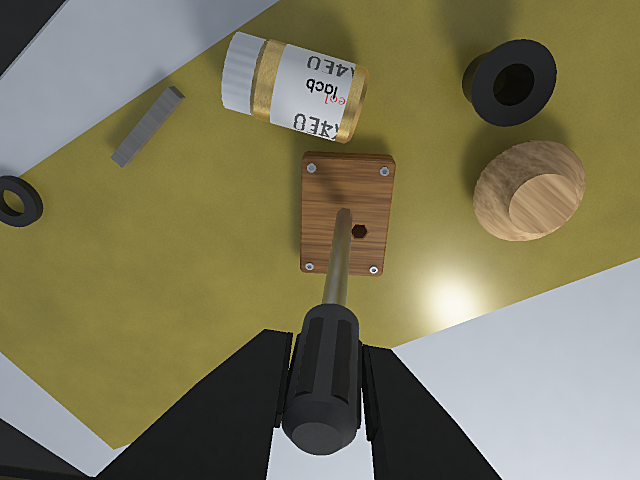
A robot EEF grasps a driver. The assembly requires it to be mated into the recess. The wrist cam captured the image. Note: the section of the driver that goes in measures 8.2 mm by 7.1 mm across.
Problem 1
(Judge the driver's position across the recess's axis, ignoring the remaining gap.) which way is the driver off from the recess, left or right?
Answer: left
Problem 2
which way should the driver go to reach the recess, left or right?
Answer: right
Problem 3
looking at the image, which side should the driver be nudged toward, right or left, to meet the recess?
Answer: right
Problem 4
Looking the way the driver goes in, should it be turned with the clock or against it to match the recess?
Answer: Against it
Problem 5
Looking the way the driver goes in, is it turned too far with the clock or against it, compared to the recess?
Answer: With it
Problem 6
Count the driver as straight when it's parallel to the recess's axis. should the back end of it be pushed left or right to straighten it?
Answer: right
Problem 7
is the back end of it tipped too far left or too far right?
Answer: left
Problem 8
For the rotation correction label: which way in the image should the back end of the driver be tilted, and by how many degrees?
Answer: Right, 3°
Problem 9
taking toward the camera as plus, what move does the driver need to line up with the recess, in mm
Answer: -13.5 mm
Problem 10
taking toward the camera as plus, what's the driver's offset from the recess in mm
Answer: +13.5 mm
